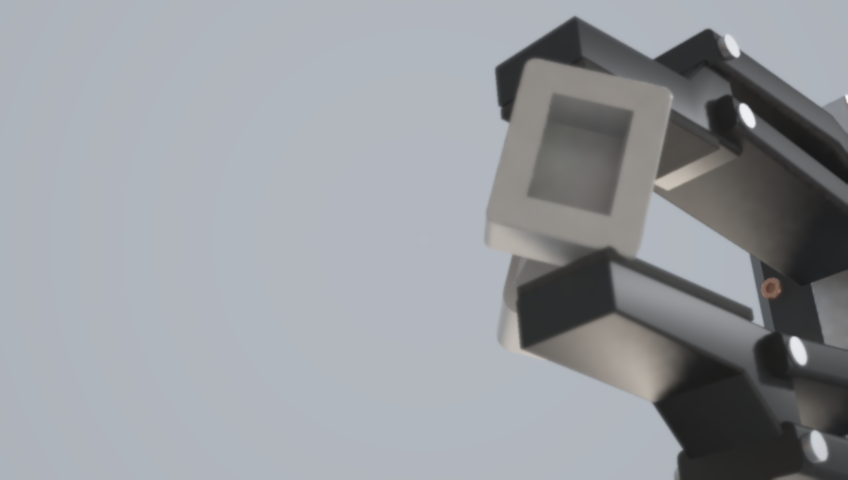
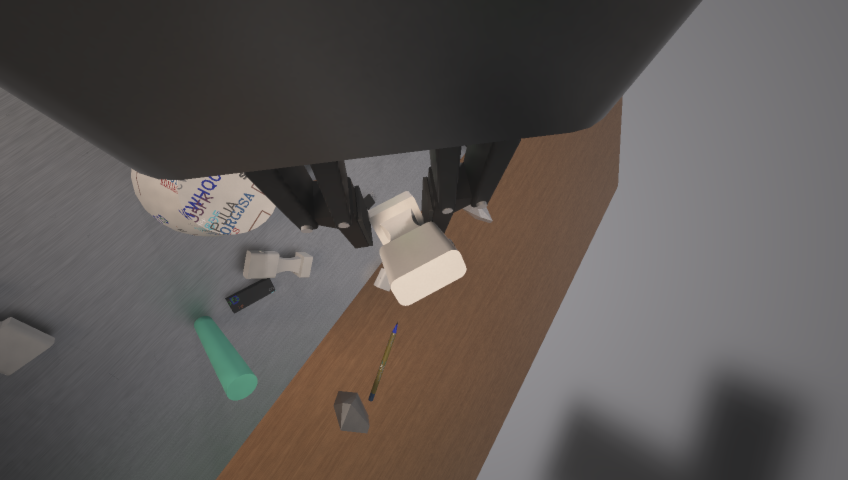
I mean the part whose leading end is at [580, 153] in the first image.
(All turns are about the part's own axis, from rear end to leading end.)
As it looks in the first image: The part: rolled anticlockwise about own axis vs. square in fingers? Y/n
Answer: no

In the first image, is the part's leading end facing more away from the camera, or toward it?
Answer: toward

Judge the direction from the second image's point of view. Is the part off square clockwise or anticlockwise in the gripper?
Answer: anticlockwise
